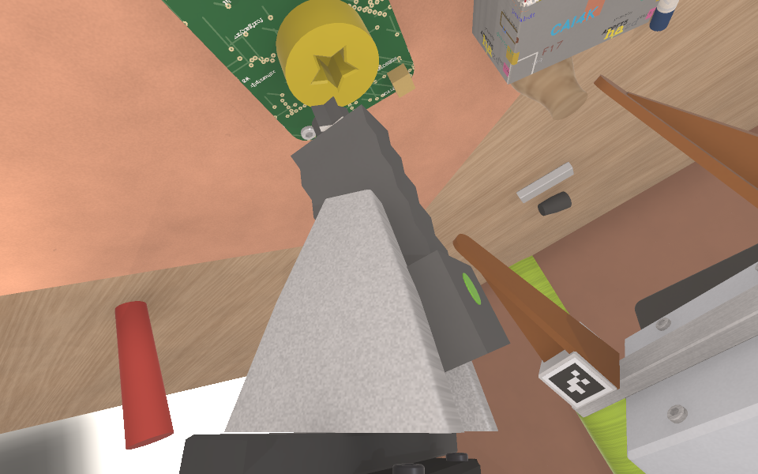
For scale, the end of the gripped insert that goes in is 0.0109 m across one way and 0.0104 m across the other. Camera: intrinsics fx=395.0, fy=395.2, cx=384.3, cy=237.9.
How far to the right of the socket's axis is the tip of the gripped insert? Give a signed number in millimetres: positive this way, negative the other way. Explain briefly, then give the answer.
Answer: Tip at (326, 111), socket at (333, 70)
Gap along the axis ≈ 12.9 mm
Pushed straight in, it lands at (315, 81)
Its miss has a component of 21.8 px to the left
Scale that way ≈ 3.43 px/mm
Offset = 21.8 / 3.43 = 6.4 mm
Final answer: -6.4
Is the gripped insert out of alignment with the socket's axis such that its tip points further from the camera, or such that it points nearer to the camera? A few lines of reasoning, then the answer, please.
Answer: If it were straight, the gripped insert would be seen about 43° from end-on
It's seen about 50° from end-on
Its tail end leans 50 - 43 = 7° further from the camera, so its tip points nearer to the camera
Final answer: Nearer
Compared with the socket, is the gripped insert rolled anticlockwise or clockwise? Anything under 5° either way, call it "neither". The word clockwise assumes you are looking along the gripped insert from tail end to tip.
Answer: Anticlockwise
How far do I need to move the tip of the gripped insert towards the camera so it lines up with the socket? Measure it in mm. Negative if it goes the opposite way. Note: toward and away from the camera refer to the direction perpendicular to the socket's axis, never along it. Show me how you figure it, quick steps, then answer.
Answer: Tip at (326, 111), socket at (333, 70)
Gap along the axis ≈ 12.9 mm
Pushed straight in, it lands at (315, 81)
Its miss has a component of 3.1 px further from the camera
Scale that way ≈ 2.92 px/mm
Offset = 3.1 / 2.92 = 1.1 mm
Final answer: 1.1
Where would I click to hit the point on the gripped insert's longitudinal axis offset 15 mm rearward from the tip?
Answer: (345, 153)
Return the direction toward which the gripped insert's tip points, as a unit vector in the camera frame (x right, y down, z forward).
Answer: [-0.38, -0.86, 0.35]
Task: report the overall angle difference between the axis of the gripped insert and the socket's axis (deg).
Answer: 7
